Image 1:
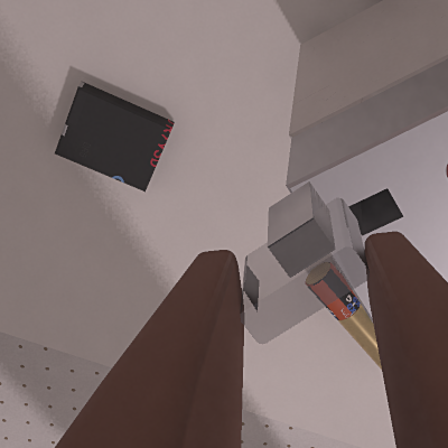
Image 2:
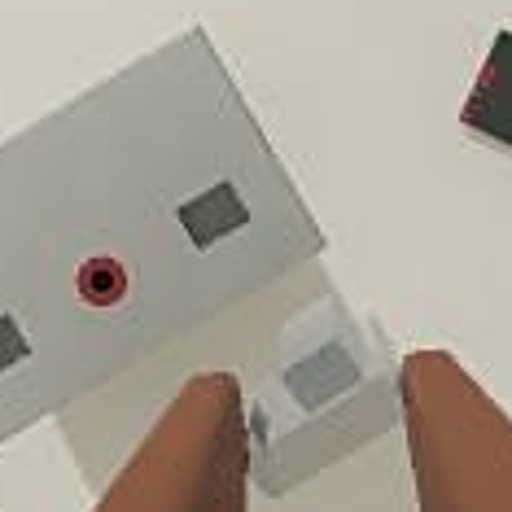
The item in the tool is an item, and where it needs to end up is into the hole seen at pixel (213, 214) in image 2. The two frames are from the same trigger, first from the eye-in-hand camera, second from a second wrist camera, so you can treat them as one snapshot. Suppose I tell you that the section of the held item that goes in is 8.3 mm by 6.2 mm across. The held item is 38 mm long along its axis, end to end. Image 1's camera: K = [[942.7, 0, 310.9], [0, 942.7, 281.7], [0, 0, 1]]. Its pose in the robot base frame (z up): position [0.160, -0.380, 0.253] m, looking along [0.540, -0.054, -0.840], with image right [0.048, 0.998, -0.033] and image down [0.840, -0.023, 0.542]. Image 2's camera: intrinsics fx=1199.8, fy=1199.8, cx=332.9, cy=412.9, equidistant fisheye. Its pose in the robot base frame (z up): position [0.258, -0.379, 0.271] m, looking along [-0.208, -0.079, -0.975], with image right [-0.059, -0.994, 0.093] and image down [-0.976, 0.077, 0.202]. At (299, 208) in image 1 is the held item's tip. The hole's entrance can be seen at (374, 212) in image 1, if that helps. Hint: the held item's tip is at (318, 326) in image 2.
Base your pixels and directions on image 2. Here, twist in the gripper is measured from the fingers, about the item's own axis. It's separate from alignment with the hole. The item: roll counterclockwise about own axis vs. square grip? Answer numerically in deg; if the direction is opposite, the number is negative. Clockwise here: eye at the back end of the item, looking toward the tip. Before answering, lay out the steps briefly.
Across its tip, its midline runs from (294, 341) to (343, 310)
Square in the fingers, that would run from (289, 329) to (348, 322)
So it's rolled about 28° counterclockwise
So: 28
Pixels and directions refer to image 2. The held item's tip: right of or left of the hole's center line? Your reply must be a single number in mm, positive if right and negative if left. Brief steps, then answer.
Tip at (318, 326), hole at (213, 214)
Gap along the axis ≈ 25.2 mm
Pushed straight in, it lands at (305, 304)
Its miss has a component of 91.7 px right
Scale that way ≈ 6.49 px/mm
Offset = 91.7 / 6.49 = 14.1 mm
So: 14.1
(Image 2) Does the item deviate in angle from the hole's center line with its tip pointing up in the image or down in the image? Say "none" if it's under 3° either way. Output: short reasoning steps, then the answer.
Tip at (318, 326)
30 mm back along its center line: (324, 409)
If it were straight, that would be at (340, 361)
The difference has a component of 49.0 px down in the image
At about 8.9 px/mm, that's 49.0 / 8.9 = 5.5 mm
Its back end leans asin(5.5 / 30) = 11° that way, so its tip points up in the image
So: up
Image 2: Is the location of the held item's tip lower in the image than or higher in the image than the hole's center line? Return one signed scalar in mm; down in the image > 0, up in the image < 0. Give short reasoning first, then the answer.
Tip at (318, 326), hole at (213, 214)
Gap along the axis ≈ 25.2 mm
Pushed straight in, it lands at (305, 304)
Its miss has a component of 91.2 px down in the image
Scale that way ≈ 6.46 px/mm
Offset = 91.2 / 6.46 = 14.1 mm
So: 14.1
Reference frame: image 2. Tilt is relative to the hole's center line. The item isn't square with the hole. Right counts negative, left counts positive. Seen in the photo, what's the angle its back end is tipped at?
3°
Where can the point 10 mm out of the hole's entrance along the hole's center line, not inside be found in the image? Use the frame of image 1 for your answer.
(375, 237)
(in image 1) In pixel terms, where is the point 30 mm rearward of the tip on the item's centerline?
(303, 273)
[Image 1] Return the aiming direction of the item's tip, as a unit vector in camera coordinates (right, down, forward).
[-0.03, -0.38, 0.92]
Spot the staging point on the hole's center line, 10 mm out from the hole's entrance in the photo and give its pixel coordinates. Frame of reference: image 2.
(212, 217)
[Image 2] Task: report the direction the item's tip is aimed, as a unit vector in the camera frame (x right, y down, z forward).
[-0.03, -0.38, 0.92]
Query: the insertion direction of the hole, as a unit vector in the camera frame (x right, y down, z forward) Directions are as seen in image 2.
[-0.09, -0.20, 0.97]
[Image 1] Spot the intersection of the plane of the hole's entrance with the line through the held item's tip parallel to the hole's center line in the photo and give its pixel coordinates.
(304, 146)
